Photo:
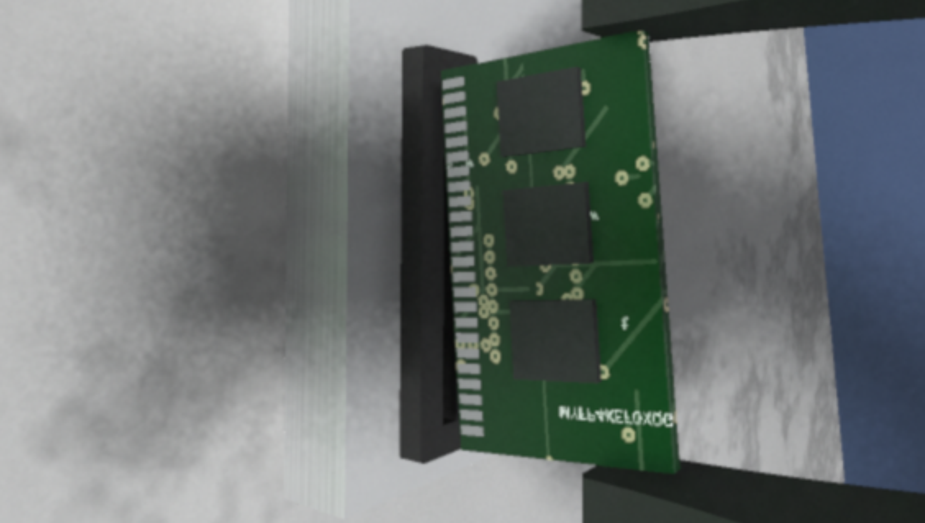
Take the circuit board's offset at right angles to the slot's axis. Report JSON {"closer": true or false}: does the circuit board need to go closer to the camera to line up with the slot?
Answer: {"closer": false}
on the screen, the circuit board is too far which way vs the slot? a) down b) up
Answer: a
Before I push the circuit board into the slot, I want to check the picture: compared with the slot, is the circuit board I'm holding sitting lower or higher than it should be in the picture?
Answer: lower
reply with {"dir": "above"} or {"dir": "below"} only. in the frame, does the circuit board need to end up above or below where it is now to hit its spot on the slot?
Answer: {"dir": "above"}
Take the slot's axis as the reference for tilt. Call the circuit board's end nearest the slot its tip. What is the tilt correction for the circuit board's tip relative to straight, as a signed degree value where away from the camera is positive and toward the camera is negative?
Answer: +3°
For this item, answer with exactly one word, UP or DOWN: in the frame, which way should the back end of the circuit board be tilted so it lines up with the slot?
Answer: DOWN
